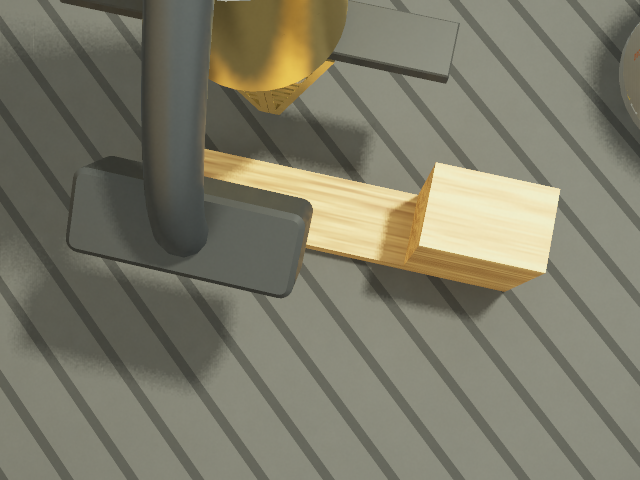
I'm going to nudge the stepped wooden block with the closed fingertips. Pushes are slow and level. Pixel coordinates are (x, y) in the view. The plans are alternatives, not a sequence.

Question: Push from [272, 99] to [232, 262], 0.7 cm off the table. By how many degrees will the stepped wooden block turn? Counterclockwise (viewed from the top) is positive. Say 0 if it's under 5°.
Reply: 30

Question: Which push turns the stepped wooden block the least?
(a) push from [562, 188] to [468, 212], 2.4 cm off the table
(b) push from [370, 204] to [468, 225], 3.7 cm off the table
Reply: (b)
